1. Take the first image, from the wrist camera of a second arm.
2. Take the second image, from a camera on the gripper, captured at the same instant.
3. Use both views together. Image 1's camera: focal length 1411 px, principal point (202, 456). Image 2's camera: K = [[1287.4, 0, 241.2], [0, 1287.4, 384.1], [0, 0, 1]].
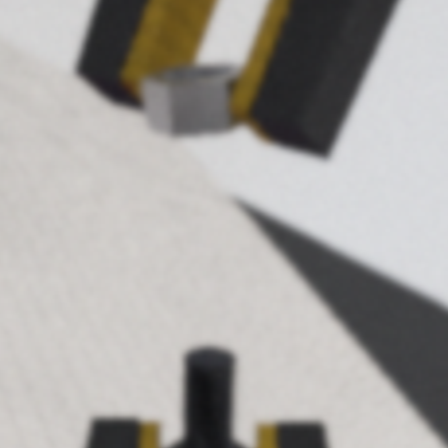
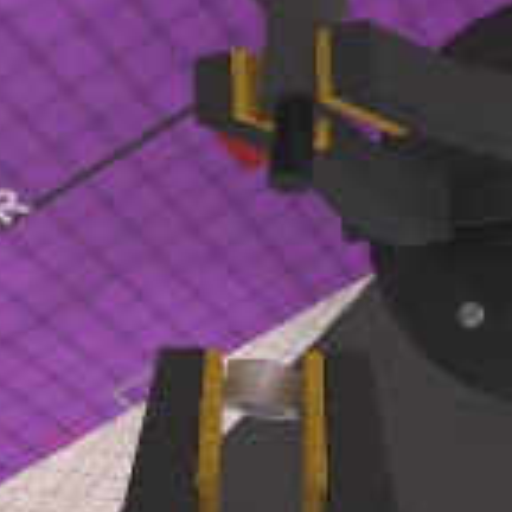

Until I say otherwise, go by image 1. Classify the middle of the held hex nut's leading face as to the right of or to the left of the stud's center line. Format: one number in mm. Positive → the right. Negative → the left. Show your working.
Leading end at (202, 125), stud at (209, 355)
Gap along the axis ≈ 24.7 mm
Pushed straight on, it lands at (197, 360)
Its miss has a component of 12.0 px to the left
Scale that way ≈ 9.35 px/mm
Offset = 12.0 / 9.35 = 1.3 mm
Final answer: -1.3
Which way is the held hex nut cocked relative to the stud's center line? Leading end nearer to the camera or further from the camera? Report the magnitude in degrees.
0°
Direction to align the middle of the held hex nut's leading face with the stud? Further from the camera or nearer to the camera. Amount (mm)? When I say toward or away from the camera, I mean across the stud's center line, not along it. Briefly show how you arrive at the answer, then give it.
Image 1: leading end at (202, 125), stud at (209, 355)
Image 2: leading end at (267, 370), stud at (289, 185)
Let g be the gap along the axis, d the offset away from image 1's camera, and s the offset to the right in image 1
s ≈ -1.3 mm
In image 1 it looks 22.4 mm out along the axis: 0.93 g + 0.37 d = 22.4
In image 2 it looks 23.2 mm out along the axis: 0.91 g - 0.36 d - 0.22 s = 23.2
Solving: g = 24.6 mm, d = -1.4 mm
Final answer: 1.4 mm further
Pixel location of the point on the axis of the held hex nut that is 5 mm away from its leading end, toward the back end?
(197, 74)
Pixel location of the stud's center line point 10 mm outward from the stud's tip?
(212, 265)
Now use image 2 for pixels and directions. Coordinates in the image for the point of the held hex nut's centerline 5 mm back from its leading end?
(259, 408)
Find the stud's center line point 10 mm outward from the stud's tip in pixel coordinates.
(281, 256)
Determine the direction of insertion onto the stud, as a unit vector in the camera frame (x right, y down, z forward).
[0.10, -0.95, 0.28]
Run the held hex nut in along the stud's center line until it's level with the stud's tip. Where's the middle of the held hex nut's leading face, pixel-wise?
(285, 191)
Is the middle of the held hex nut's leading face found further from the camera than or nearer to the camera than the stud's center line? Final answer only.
further
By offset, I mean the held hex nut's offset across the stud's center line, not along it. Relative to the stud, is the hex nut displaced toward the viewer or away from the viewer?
Away from the viewer
